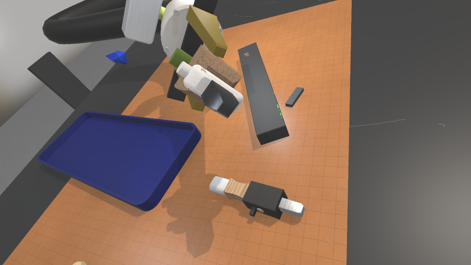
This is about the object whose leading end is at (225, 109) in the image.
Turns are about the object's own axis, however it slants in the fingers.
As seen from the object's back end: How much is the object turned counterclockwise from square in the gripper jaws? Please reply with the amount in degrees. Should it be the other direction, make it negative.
16
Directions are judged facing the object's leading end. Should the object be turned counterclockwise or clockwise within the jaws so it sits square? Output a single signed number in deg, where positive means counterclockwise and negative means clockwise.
16
